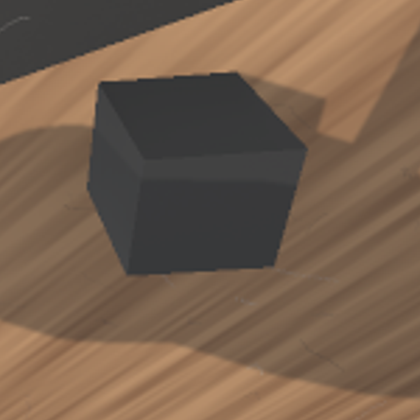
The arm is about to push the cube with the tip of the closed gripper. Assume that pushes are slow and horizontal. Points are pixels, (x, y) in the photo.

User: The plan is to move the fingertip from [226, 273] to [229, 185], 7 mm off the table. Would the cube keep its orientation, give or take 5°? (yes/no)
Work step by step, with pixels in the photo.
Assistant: In the photo, it goes mostly up.
The center of mass is at [183, 171]. Projected to the push's height, it's at [169, 151].
The push's line passes right of the center of mass.
Pushing up, right of the center of mass, turns it counterclockwise.
Answer: no
